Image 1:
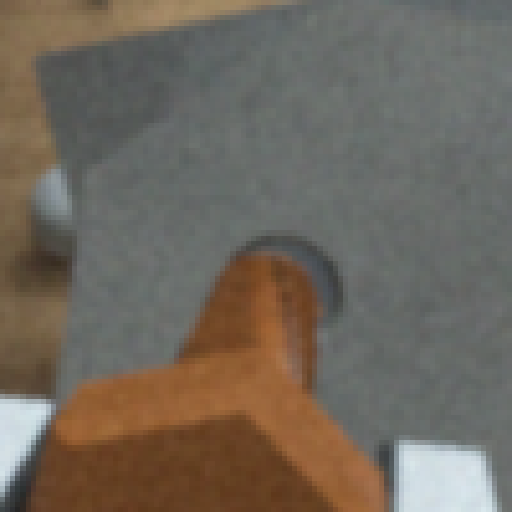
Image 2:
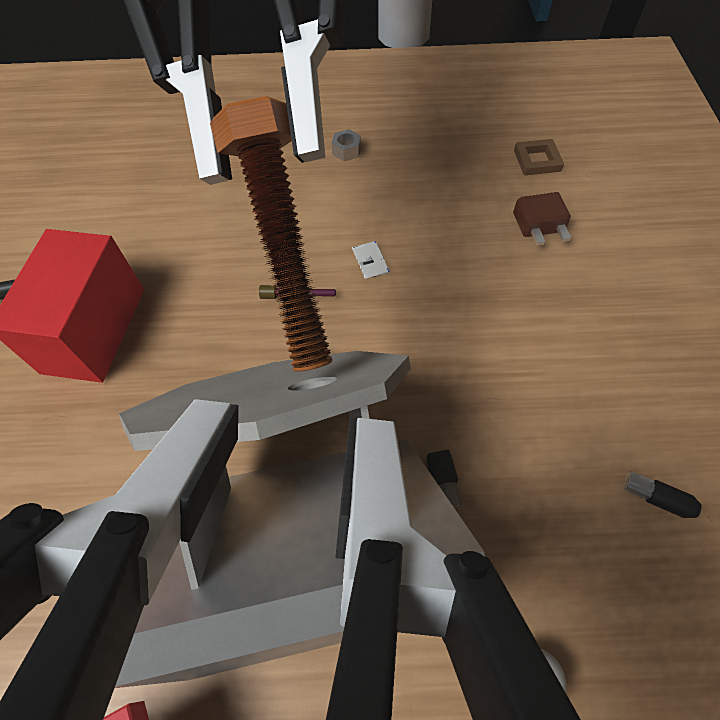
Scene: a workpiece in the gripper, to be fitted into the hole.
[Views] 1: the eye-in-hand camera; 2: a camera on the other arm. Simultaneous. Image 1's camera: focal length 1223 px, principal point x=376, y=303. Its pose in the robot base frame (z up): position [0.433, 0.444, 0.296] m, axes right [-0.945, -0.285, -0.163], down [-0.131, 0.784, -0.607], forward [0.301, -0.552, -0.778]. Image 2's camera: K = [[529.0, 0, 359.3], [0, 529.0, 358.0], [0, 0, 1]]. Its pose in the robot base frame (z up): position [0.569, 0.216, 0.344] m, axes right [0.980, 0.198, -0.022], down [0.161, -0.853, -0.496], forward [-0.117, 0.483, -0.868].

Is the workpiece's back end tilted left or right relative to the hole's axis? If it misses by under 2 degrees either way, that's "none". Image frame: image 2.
left
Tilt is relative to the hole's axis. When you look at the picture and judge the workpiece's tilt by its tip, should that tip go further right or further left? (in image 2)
The tip should go further left.
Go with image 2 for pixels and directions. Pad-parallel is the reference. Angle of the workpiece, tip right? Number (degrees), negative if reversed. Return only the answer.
2.3
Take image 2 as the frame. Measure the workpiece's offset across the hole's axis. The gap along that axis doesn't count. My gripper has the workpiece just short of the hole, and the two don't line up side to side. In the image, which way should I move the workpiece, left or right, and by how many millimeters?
Left, 2 mm
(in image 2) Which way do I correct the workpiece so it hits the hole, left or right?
left
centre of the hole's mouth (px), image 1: x=280, y=296
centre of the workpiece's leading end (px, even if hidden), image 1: x=265, y=304
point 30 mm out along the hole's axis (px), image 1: x=264, y=336
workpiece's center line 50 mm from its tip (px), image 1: x=245, y=378
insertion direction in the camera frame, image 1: [0.01, -0.22, 0.97]
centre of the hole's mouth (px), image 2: x=312, y=383
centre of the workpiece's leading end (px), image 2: x=313, y=365
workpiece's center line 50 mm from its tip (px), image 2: x=286, y=259
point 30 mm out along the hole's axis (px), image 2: x=299, y=320
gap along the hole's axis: 8 mm
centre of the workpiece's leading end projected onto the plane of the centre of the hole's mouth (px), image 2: x=316, y=382
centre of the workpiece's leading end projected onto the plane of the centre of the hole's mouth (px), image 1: x=269, y=295
